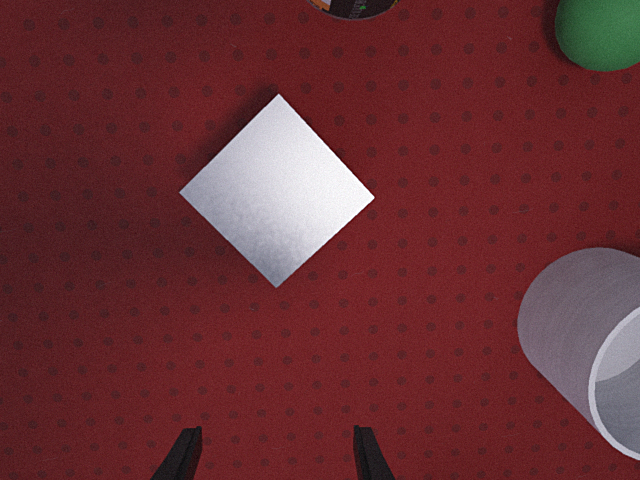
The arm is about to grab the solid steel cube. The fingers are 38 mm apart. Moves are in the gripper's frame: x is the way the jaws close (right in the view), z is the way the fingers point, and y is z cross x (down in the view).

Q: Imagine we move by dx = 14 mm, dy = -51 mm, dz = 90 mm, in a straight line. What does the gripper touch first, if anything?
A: Nothing

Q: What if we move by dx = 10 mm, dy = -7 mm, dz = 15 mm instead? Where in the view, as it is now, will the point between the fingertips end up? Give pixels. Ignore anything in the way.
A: (316, 381)

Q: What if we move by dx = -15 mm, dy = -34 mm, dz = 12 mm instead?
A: (222, 292)

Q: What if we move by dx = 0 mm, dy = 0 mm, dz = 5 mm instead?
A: (280, 425)

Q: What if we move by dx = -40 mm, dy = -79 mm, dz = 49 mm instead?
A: (157, 117)

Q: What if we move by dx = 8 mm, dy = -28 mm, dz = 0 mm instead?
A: (309, 333)
